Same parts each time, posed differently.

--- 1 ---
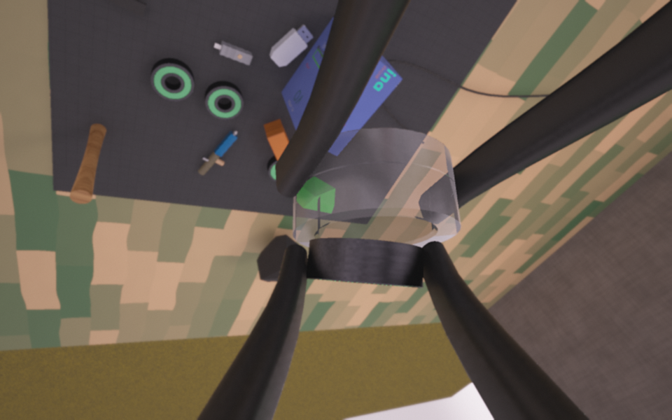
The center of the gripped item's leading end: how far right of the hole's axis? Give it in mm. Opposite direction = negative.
-3
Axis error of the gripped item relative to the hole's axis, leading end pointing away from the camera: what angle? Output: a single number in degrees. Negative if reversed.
-8
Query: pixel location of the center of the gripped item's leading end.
(366, 245)

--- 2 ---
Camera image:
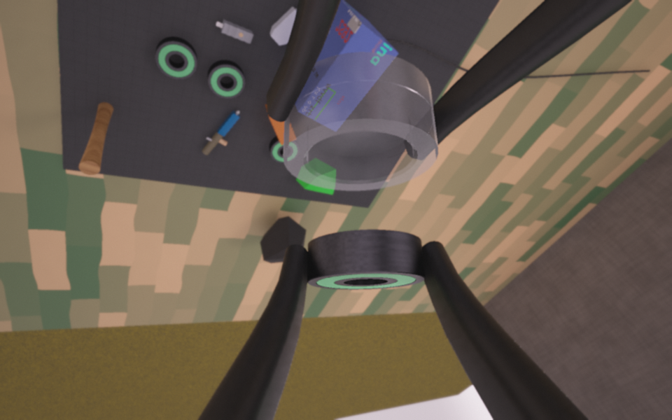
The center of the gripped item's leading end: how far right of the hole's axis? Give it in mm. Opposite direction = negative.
0
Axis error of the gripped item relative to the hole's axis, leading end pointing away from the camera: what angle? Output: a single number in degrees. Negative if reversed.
0
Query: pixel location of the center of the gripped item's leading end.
(363, 245)

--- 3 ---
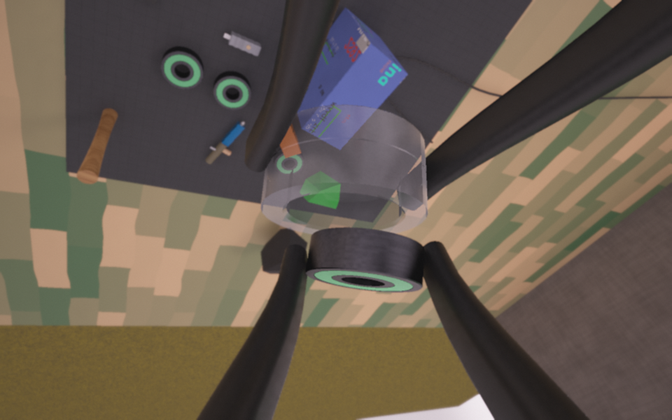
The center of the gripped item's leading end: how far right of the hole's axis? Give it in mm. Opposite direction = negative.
8
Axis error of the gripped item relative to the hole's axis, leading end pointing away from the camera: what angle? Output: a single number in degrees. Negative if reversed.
0
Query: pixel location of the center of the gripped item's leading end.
(366, 245)

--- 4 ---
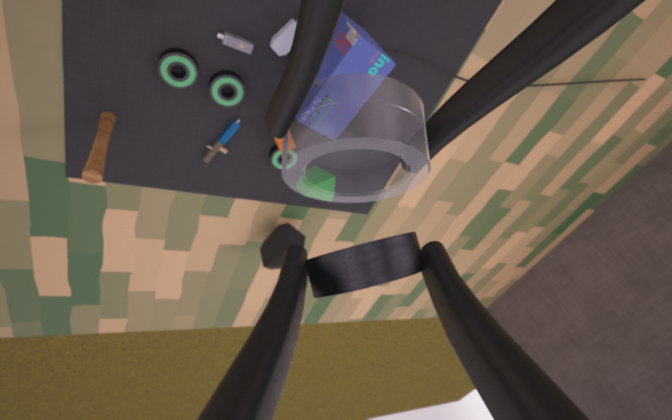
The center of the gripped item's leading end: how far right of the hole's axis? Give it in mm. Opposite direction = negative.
0
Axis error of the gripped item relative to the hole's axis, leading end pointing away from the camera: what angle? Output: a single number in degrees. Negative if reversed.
-12
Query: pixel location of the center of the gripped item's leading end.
(359, 246)

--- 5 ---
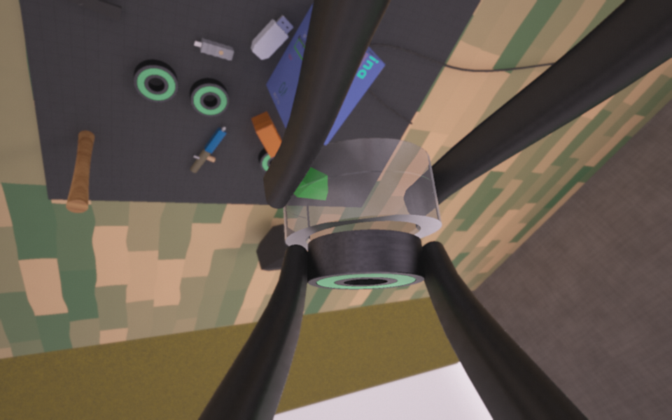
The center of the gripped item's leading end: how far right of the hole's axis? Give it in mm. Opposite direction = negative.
0
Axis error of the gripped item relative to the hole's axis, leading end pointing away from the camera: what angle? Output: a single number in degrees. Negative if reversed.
3
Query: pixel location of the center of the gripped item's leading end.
(363, 245)

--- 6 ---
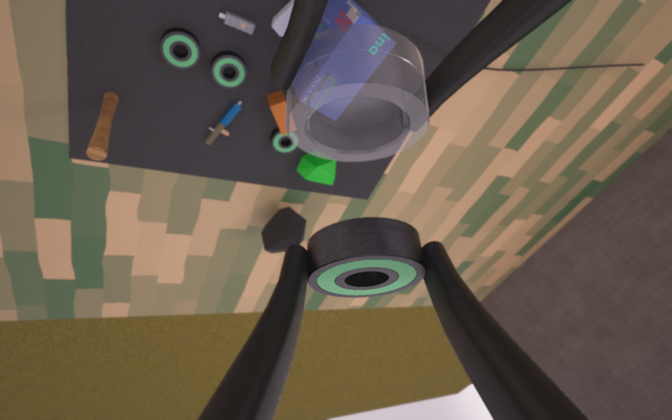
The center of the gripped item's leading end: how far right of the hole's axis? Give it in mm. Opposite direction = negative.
0
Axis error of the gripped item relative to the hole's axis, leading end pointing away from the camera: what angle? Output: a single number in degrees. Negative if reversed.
11
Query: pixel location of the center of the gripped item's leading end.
(363, 244)

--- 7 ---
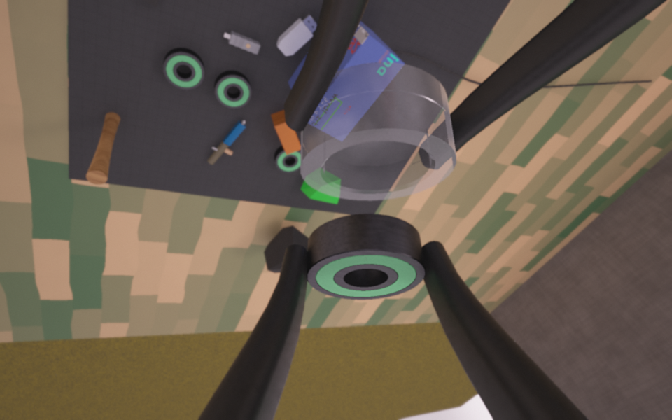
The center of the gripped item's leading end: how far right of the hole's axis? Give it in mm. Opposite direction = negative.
-6
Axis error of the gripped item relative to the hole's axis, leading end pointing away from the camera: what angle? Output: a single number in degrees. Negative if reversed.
14
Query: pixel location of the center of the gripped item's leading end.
(363, 244)
